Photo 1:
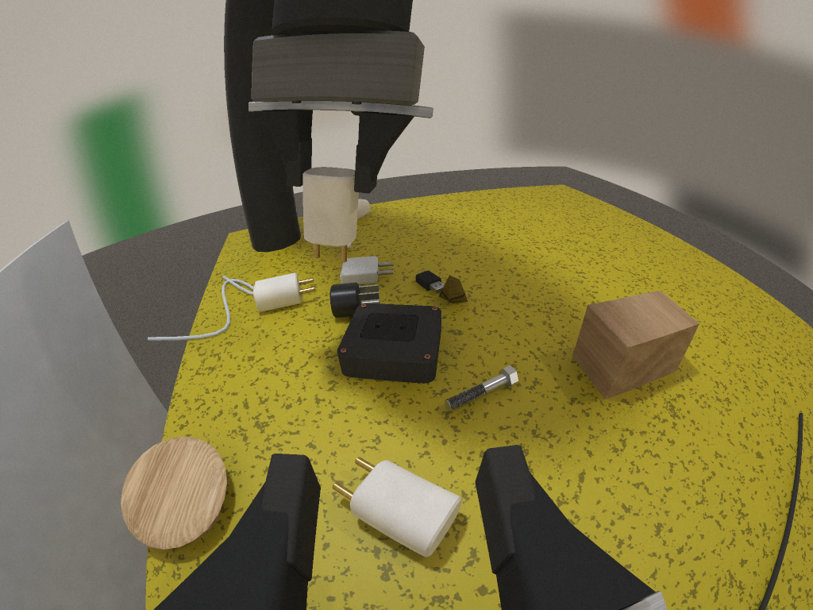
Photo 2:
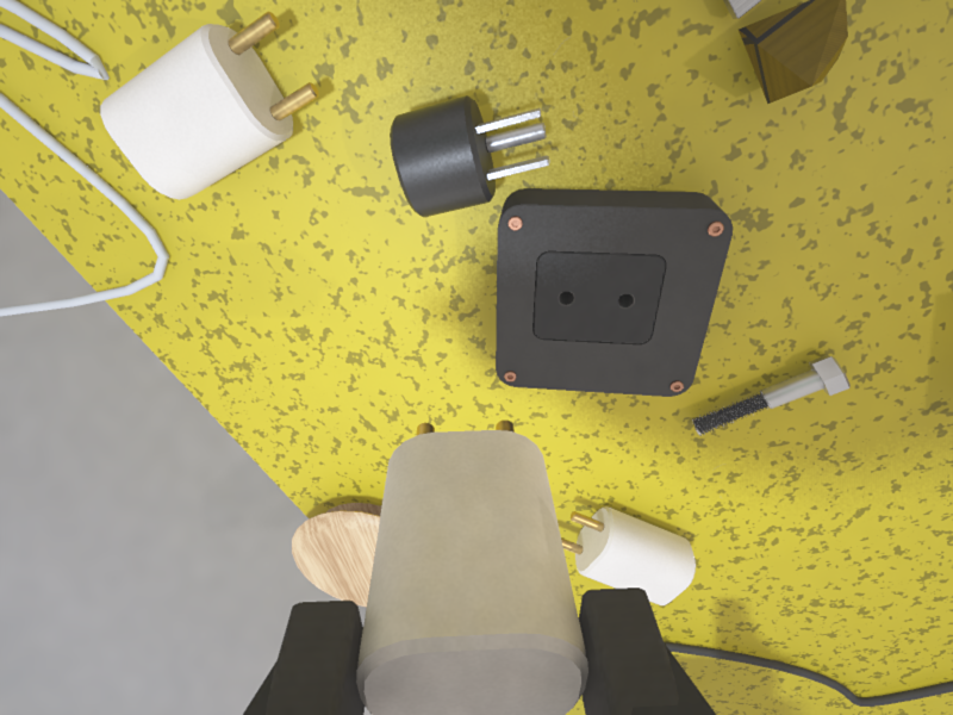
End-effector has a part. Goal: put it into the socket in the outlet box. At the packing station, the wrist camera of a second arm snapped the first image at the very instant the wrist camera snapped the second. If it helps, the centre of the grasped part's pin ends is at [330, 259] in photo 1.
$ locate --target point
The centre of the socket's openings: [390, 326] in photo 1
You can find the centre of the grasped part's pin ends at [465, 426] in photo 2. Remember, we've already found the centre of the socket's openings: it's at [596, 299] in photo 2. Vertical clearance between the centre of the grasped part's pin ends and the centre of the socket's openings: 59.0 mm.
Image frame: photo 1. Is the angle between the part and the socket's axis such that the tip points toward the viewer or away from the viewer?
Away
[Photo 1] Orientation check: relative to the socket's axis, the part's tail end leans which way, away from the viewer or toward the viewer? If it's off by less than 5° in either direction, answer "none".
none
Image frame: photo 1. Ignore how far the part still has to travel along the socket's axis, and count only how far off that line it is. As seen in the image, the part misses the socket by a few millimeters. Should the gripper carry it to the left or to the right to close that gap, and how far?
To the right, 35.2 mm
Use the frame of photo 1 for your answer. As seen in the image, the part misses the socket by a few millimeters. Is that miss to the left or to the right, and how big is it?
To the left, 35.2 mm
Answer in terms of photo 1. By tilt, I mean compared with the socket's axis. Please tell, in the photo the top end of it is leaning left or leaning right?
right
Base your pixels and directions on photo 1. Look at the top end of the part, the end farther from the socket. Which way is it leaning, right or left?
Right
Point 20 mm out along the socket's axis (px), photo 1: [387, 304]
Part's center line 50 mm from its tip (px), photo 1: [330, 186]
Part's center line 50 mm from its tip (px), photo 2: [471, 630]
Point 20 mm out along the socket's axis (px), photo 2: [601, 329]
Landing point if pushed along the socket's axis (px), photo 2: [489, 314]
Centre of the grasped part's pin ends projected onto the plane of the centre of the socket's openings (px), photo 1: [343, 329]
